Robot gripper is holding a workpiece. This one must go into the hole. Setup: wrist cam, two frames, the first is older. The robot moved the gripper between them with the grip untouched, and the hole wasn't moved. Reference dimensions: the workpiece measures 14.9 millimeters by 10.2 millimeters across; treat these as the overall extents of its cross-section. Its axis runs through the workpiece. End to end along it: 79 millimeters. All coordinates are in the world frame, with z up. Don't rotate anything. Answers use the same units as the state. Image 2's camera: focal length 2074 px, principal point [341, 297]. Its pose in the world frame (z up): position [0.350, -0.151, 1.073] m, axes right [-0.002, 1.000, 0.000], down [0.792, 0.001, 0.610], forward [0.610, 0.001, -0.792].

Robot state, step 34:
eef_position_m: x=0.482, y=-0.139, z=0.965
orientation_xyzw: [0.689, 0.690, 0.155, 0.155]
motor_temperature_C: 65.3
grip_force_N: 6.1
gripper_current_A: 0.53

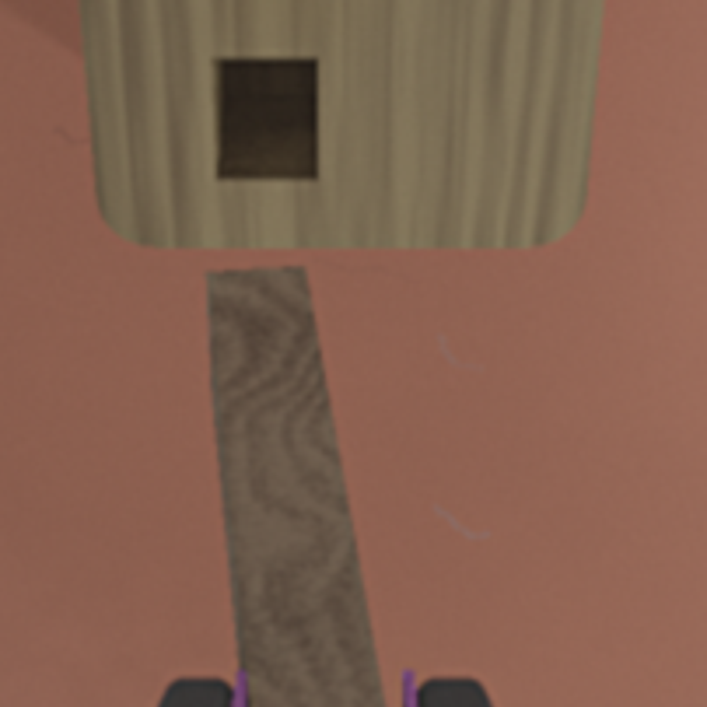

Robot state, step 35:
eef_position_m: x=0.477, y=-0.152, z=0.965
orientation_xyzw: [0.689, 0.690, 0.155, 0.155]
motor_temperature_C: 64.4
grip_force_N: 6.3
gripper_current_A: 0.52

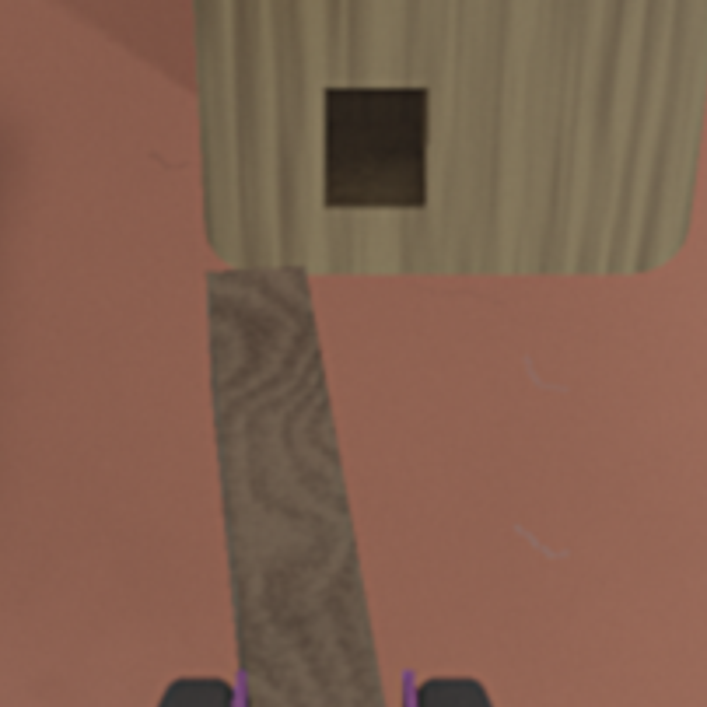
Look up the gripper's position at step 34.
x=0.482, y=-0.139, z=0.965

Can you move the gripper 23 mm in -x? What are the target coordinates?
x=0.454, y=-0.152, z=0.965

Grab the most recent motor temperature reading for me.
64.4 C
